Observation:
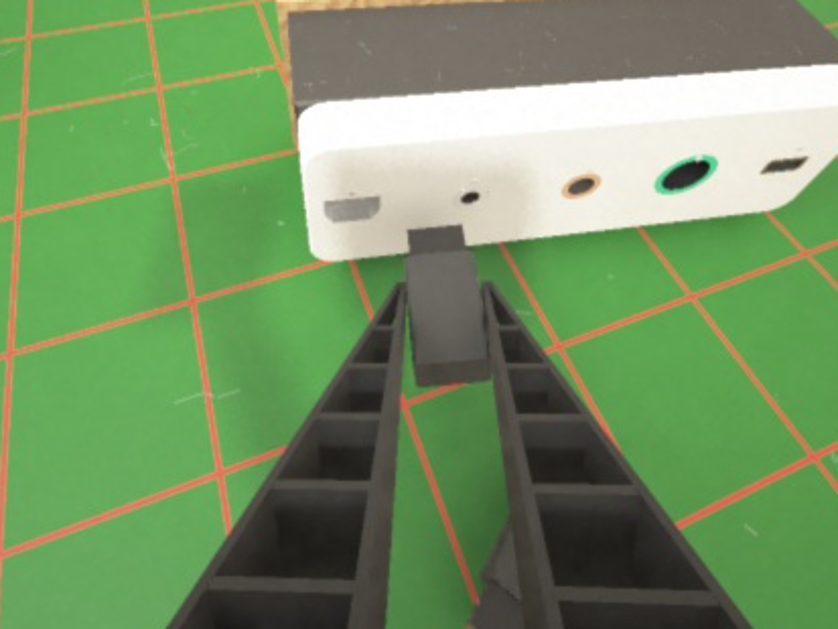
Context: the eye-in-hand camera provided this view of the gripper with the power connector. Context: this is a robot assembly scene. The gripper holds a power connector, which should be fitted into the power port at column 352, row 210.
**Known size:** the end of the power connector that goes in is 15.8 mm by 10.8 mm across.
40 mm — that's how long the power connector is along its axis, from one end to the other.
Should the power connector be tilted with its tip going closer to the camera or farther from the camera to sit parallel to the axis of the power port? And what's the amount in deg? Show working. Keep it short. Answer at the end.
If it were straight, the power connector would be seen about 59° from end-on
It's seen about 55° from end-on
Its tail end leans 59 - 55 = 4° closer to the camera, so its tip points farther from the camera
So: closer, 4°
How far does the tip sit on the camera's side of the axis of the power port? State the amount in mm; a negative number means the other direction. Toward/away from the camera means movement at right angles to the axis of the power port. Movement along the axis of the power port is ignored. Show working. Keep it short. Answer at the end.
Tip at (435, 237), power port at (352, 210)
Gap along the axis ≈ 9.4 mm
Pushed straight in, it lands at (428, 211)
Its miss has a component of 16.0 px farther from the camera
Scale that way ≈ 1.91 px/mm
Offset = 16.0 / 1.91 = 8.4 mm
So: -8.4
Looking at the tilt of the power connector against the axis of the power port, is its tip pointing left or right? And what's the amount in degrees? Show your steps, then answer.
Tip at (435, 237)
30 mm back along its center line: (447, 333)
If it were straight, that would be at (459, 335)
The difference has a component of 11.5 px left
At about 3.89 px/mm, that's 11.5 / 3.89 = 3.0 mm
Its tail end leans asin(3.0 / 30) = 6° that way, so its tip points right
So: right, 6°
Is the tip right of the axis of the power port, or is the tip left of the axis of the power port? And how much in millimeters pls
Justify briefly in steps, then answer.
Tip at (435, 237), power port at (352, 210)
Gap along the axis ≈ 9.4 mm
Pushed straight in, it lands at (428, 211)
Its miss has a component of 74.7 px right
Scale that way ≈ 3.38 px/mm
Offset = 74.7 / 3.38 = 22.1 mm
So: right, 22.1 mm
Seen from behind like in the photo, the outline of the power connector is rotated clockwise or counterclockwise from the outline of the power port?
counterclockwise
